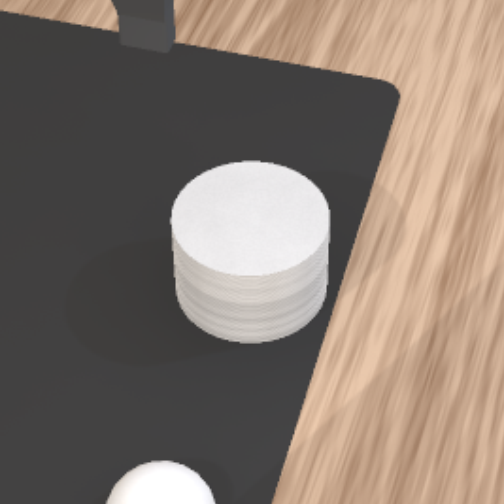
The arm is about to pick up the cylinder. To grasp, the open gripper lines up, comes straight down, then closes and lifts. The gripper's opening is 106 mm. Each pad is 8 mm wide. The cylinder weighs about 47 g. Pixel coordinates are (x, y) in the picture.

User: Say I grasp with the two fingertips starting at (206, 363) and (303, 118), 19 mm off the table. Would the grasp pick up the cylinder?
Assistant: Yes
